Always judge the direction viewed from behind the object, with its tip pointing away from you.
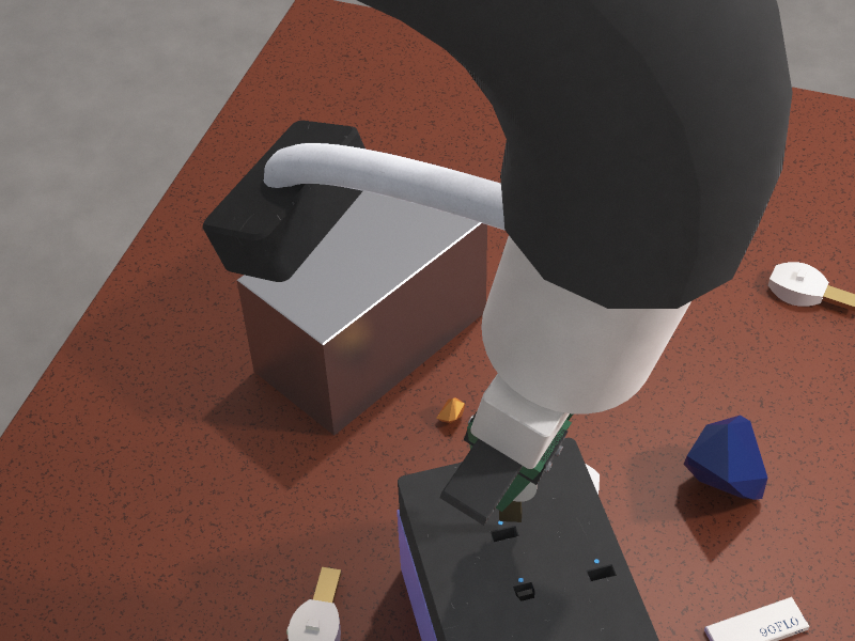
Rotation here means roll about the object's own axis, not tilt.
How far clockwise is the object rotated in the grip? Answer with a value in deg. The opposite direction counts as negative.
-26
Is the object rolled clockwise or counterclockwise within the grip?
counterclockwise
